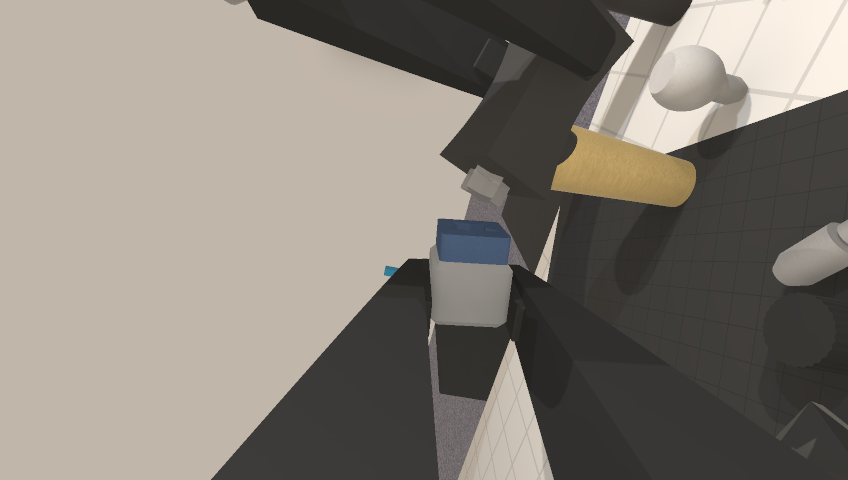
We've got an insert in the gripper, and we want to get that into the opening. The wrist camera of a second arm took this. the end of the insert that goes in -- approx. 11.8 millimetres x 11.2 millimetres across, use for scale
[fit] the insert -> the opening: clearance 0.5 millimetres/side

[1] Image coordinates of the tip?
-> (479, 196)

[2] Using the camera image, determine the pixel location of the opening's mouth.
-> (472, 227)

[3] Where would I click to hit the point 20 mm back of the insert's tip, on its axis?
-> (515, 129)

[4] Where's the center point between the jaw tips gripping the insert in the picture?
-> (573, 82)

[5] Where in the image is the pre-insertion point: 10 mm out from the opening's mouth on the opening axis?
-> (476, 189)

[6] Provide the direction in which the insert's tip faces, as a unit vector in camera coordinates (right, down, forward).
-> [-0.48, 0.87, -0.04]

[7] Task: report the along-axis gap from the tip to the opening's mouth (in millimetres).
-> 8.2

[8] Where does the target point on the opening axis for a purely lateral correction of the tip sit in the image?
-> (475, 196)

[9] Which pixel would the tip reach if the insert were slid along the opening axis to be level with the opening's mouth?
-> (476, 226)

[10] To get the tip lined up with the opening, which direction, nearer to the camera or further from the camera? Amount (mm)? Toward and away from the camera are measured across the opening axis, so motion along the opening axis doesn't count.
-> 1.3 mm nearer

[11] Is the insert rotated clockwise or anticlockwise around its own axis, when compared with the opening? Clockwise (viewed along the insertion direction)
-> anticlockwise

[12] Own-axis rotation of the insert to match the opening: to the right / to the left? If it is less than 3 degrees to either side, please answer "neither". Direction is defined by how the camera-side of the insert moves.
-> left

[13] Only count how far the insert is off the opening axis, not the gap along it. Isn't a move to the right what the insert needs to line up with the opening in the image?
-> No

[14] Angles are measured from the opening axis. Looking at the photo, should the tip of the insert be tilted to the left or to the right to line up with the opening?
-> To the right.

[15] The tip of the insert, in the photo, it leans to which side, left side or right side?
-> left

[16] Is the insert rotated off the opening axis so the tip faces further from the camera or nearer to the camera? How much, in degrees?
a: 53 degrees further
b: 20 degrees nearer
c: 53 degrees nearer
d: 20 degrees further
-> b

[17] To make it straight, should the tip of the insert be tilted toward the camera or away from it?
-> The tip should be tilted 20° away from the camera.
